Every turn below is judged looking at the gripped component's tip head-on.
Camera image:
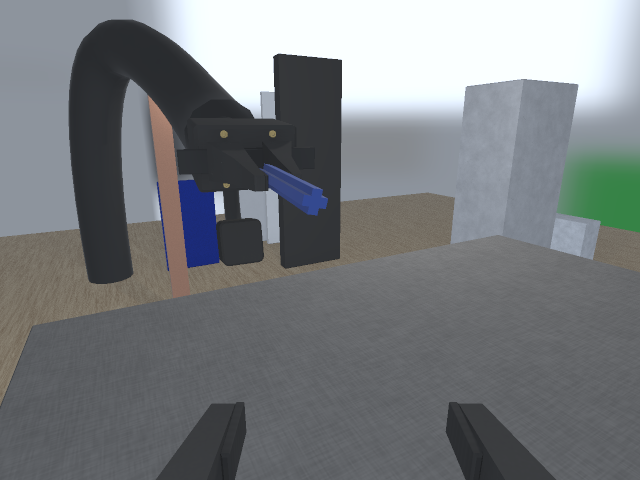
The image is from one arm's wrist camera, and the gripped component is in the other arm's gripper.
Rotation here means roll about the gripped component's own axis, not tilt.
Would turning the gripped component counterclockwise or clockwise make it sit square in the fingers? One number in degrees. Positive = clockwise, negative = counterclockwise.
-13
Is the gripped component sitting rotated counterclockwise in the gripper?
no
